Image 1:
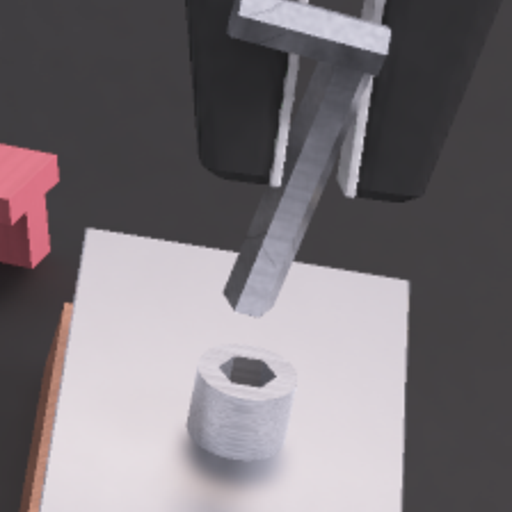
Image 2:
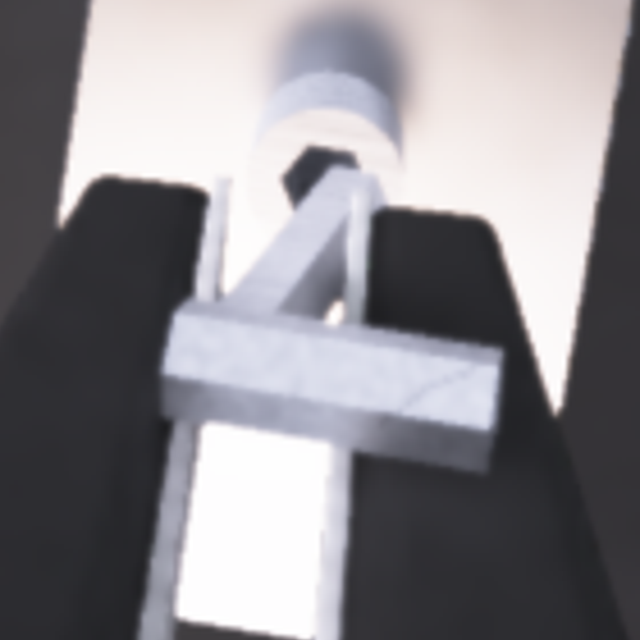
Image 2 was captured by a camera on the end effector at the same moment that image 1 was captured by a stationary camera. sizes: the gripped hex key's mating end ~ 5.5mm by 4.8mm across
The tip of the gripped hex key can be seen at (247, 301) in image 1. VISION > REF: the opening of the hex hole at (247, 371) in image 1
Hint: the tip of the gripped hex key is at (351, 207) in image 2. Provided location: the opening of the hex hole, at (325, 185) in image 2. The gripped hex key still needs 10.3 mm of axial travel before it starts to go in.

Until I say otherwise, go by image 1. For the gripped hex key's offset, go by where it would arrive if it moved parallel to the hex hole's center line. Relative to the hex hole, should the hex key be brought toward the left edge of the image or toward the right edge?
It should be brought toward the right edge.

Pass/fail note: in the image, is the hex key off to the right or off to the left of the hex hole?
Off to the left

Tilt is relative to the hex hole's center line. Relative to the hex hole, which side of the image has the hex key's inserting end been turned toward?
Left

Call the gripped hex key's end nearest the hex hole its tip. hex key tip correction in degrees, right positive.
9

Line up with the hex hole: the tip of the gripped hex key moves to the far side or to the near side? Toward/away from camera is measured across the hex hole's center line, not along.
Far side

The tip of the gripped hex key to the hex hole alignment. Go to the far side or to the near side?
Far side

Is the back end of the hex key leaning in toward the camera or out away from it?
toward

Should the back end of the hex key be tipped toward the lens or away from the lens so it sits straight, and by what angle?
Away from the lens, 8°

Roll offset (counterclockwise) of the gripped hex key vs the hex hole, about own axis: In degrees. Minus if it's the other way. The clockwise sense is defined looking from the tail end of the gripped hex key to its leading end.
3

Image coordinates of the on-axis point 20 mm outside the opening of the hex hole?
(278, 210)

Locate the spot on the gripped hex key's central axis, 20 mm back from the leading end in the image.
(307, 158)

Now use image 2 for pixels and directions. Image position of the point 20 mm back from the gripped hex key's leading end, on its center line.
(292, 286)

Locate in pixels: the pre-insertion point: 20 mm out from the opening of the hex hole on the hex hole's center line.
(312, 314)

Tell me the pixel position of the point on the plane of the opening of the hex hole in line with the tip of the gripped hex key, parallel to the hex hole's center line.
(355, 148)

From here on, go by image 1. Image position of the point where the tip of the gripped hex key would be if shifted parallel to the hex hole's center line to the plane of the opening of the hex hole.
(231, 384)
